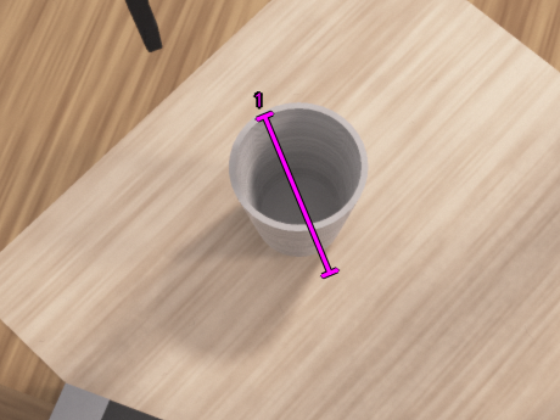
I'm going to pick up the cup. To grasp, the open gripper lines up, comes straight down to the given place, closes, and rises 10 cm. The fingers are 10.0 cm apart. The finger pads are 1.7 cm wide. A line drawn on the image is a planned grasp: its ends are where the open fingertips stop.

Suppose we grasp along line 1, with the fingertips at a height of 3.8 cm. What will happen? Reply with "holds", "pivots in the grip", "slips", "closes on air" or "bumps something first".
holds
